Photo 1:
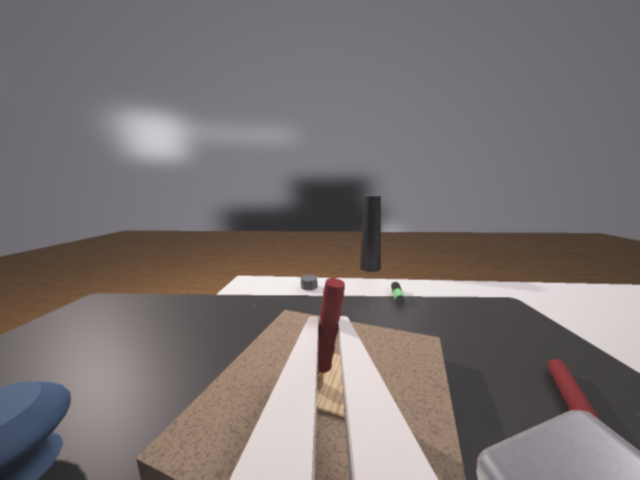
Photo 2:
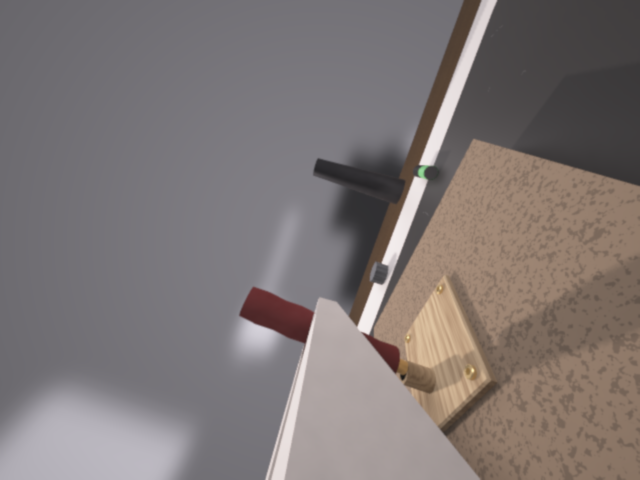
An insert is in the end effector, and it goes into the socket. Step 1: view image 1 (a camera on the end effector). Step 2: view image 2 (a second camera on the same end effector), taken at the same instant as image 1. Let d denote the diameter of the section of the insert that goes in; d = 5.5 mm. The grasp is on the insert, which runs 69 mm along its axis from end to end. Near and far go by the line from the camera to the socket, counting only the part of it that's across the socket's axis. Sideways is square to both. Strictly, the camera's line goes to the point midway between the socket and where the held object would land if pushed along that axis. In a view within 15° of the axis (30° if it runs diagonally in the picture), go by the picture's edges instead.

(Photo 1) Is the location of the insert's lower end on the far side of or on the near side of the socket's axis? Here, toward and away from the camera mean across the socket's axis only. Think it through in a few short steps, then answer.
Photo 1: leading end at (321, 371), socket at (316, 371)
Photo 2: leading end at (404, 367), socket at (403, 371)
Let g be the gap along the axis, d the offset away from photo 1's camera, and s the offset to the right in photo 1
s ≈ 3.2 mm
In photo 1 it looks -0.6 mm out along the axis: 0.76 g + 0.65 d - 0.01 s = -0.6
In photo 2 it looks -1.6 mm across the axis (down is positive): -0.51 d - 0.86 s = -1.6
Solving: g = 1.2 mm, d = -2.3 mm
=> Near side

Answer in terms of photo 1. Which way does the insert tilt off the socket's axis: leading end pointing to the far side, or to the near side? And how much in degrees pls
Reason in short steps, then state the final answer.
If it were straight, the insert would be seen about 49° from end-on
It's seen about 45° from end-on
Its back end leans 49 - 45 = 4° to the near side, so its leading end points to the far side
=> Far side, 4°

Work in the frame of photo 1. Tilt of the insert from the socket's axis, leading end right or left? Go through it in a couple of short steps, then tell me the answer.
Leading end at (321, 371)
50 mm back along its center line: (331, 309)
If it were straight, that would be at (320, 305)
The difference has a component of 10.3 px right
At about 1.56 px/mm, that's 10.3 / 1.56 = 6.6 mm
Its back end leans asin(6.6 / 50) = 8° that way, so its leading end points left
=> Left

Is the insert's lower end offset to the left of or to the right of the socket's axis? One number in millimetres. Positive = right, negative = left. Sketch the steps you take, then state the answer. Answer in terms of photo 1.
Leading end at (321, 371), socket at (316, 371)
Gap along the axis ≈ 1.2 mm
Pushed straight in, it lands at (321, 373)
Its miss has a component of 4.5 px right
Scale that way ≈ 1.43 px/mm
Offset = 4.5 / 1.43 = 3.1 mm
=> 3.1

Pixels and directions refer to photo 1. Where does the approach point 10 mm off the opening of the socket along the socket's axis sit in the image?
(316, 358)

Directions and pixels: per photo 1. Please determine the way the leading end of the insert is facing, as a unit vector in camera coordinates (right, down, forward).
[-0.12, 0.95, 0.30]

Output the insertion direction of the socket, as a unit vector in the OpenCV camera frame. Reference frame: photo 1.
[0.01, 0.98, 0.22]

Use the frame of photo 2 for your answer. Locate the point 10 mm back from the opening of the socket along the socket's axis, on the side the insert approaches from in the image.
(380, 364)

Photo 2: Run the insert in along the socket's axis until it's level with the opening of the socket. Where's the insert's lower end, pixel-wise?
(407, 368)

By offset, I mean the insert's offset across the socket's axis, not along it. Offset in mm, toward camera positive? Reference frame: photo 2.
3.5 mm
